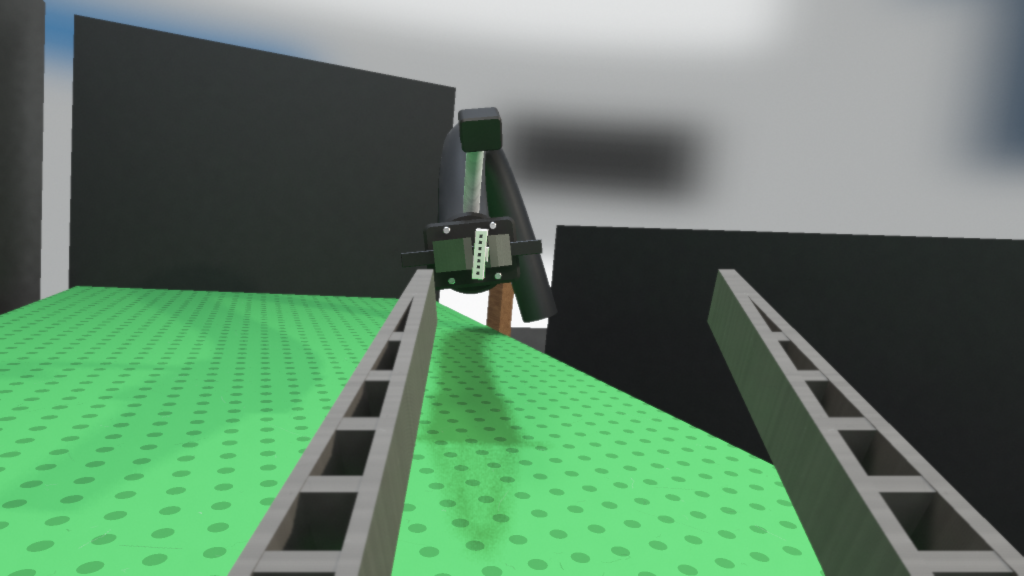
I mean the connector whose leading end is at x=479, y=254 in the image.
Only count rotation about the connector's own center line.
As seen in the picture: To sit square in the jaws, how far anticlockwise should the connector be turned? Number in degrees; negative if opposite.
10.7
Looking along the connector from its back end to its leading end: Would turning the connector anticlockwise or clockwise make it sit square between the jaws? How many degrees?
10.7° clockwise
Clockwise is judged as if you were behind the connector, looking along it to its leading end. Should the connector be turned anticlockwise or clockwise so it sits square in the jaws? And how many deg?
10.7° clockwise
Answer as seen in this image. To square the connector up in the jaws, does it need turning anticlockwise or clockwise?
anticlockwise
